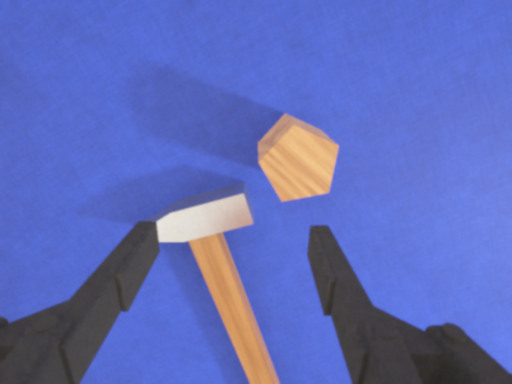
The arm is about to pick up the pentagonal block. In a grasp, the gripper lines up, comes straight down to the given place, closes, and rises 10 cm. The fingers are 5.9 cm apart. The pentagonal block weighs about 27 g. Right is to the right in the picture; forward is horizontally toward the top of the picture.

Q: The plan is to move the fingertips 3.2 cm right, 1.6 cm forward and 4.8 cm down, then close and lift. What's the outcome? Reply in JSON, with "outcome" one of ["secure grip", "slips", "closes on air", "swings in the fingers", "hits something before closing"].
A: {"outcome": "secure grip"}
